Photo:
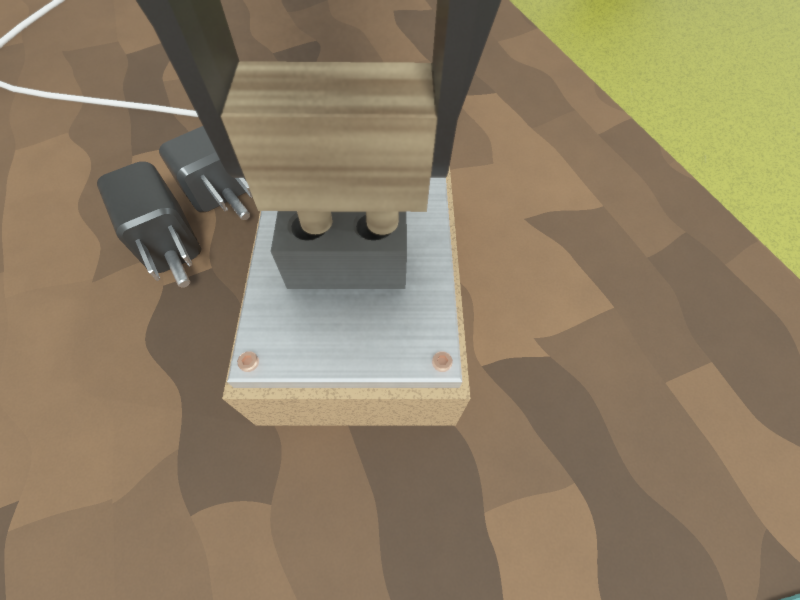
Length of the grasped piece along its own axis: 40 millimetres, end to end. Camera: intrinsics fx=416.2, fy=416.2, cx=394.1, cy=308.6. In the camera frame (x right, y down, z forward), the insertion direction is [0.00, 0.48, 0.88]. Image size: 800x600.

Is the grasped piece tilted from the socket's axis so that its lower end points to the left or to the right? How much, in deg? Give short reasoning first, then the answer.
Lower end at [349, 223]
30 mm back along its center line: [338, 132]
If it were straight, that would be at [336, 133]
The difference has a component of 1.5 px to the right
At about 4.54 px/mm, that's 1.5 / 4.54 = 0.3 mm
Its top leans asin(0.3 / 30) = 1° that way, so its lower end points to the left
Answer: Left, 1°
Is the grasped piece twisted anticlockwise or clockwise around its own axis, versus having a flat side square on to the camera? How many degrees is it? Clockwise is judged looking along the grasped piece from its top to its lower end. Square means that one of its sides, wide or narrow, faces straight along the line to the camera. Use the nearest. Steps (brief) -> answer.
Across its lower end, its midline runs from [301, 223] to [397, 223]
Square to the camera, that would run from [301, 228] to [397, 218]
So it's rolled about 9° clockwise
Answer: Clockwise, 9°
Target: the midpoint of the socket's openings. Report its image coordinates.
[340, 224]
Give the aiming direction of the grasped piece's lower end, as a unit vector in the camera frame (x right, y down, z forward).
[-0.01, 0.50, 0.87]
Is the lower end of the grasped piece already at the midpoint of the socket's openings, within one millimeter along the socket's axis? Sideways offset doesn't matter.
Yes
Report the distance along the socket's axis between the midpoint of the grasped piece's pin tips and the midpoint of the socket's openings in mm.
0.3 mm
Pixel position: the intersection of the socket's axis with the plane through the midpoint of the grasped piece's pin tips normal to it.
[340, 223]
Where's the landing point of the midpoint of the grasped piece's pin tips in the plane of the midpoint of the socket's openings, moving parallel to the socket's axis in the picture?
[349, 224]
